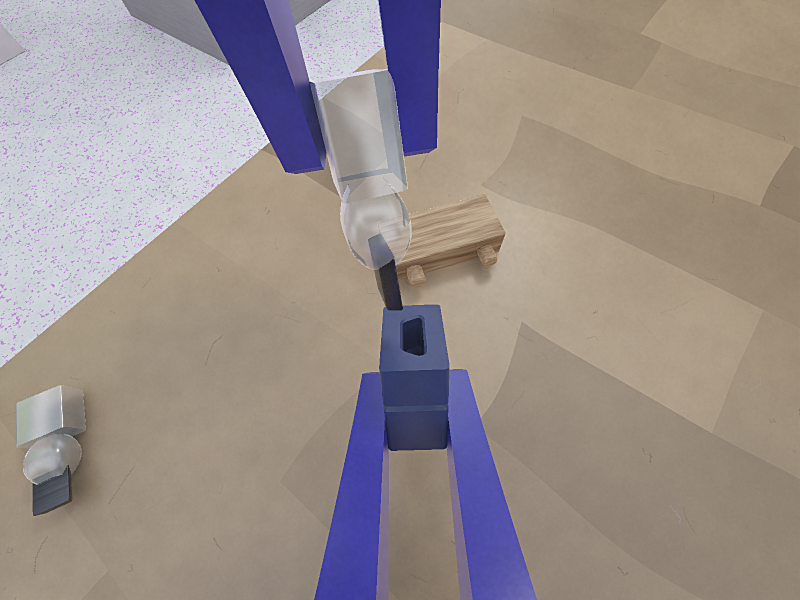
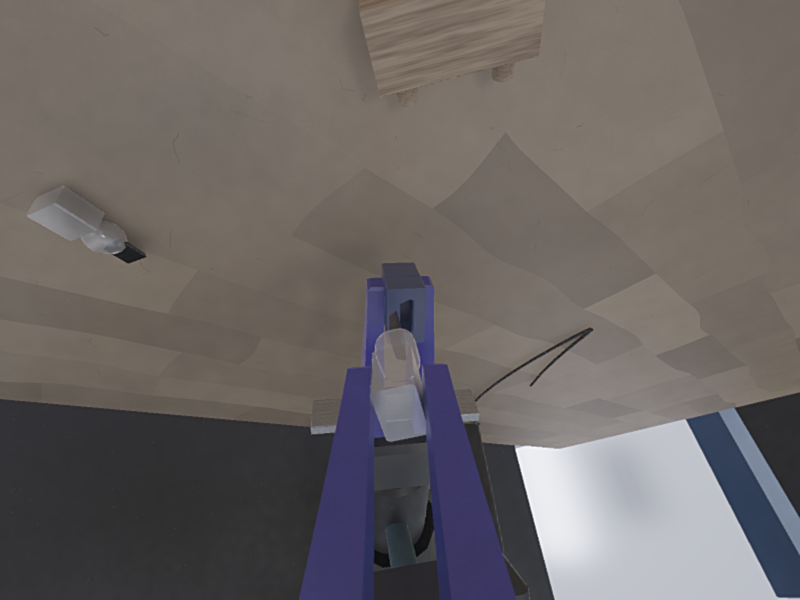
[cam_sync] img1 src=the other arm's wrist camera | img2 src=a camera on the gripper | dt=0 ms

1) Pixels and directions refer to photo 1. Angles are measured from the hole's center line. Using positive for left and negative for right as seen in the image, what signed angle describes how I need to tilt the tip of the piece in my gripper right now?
5.2°

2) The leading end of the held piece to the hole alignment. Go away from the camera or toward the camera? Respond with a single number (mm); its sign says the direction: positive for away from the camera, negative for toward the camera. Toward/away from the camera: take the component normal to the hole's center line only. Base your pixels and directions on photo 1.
-1.9

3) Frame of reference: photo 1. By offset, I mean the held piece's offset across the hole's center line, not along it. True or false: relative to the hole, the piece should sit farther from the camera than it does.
False

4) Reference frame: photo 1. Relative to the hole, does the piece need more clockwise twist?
Yes.

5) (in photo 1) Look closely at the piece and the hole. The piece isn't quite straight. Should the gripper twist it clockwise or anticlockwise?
clockwise

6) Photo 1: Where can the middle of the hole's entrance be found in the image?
(412, 334)

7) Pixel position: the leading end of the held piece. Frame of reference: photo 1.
(389, 297)

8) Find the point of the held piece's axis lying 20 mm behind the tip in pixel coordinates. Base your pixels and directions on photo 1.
(372, 209)

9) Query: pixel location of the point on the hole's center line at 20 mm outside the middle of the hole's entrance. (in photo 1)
(409, 254)

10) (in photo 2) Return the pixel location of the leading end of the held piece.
(396, 325)

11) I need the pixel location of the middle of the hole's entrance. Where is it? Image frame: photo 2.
(406, 317)

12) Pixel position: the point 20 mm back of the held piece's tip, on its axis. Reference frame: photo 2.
(397, 360)

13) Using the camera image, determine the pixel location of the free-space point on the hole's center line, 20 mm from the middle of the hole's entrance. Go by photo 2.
(414, 347)

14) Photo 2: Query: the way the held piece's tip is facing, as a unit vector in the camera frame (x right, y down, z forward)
[-0.03, -0.46, 0.89]

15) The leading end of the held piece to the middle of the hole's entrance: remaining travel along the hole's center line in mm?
8.9 mm

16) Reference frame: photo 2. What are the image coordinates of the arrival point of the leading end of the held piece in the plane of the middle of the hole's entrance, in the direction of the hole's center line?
(393, 313)

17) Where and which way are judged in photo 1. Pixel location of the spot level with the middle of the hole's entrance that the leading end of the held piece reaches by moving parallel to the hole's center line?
(392, 330)

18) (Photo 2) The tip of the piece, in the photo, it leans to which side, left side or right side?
right

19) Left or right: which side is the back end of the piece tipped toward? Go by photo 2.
Left

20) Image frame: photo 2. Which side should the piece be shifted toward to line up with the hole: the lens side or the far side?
the far side

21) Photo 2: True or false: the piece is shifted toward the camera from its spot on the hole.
True
